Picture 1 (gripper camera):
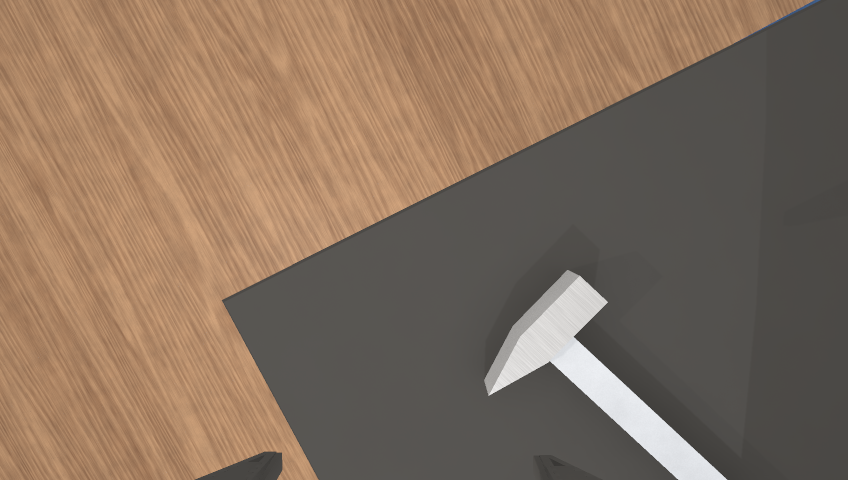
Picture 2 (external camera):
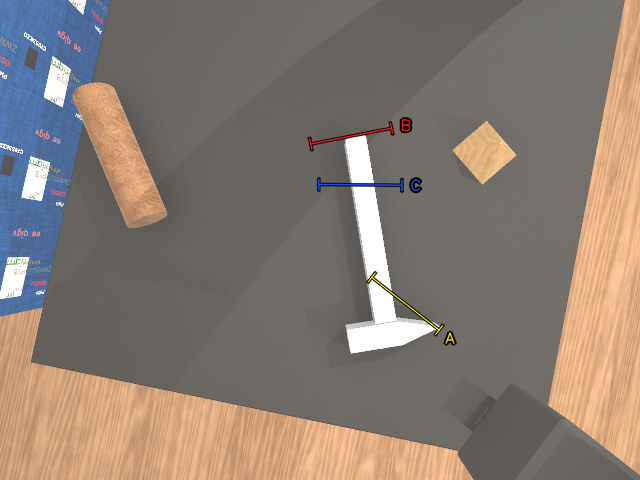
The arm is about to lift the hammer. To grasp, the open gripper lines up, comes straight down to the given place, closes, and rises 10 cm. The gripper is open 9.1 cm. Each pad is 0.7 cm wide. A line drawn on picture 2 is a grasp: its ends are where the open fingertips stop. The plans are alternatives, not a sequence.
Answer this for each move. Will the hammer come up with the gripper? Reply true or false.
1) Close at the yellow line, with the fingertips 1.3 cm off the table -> false
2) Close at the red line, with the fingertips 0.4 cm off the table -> false
